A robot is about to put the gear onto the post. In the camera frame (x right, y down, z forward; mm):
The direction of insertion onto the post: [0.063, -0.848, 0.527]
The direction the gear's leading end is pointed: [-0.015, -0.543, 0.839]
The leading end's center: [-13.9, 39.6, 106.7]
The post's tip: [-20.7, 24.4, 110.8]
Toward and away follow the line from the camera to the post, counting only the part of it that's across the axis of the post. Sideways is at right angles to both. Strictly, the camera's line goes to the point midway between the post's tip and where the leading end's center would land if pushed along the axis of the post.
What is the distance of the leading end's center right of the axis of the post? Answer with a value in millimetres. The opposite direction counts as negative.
8.4
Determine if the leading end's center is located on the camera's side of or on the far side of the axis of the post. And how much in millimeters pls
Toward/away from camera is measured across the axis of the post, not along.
Far side, 3.1 mm
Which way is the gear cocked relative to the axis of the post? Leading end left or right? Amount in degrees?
0°
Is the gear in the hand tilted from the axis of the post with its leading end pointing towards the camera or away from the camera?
Away
